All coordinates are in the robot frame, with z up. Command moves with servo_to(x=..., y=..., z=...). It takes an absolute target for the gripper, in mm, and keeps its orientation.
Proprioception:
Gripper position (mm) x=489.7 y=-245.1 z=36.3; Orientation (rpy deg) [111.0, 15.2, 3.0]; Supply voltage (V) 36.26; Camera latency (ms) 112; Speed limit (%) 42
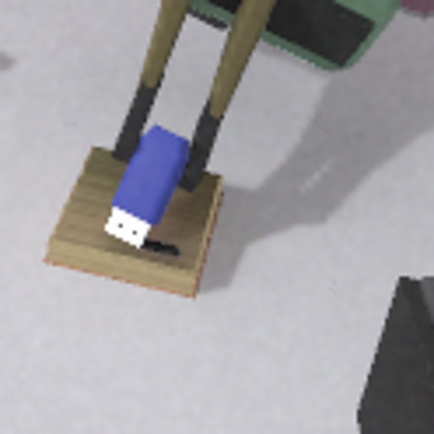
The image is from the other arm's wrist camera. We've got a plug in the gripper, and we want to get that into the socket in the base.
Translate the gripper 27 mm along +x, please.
servo_to(x=516.7, y=-245.1, z=36.3)
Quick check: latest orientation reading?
[111.0, 15.2, 3.0]
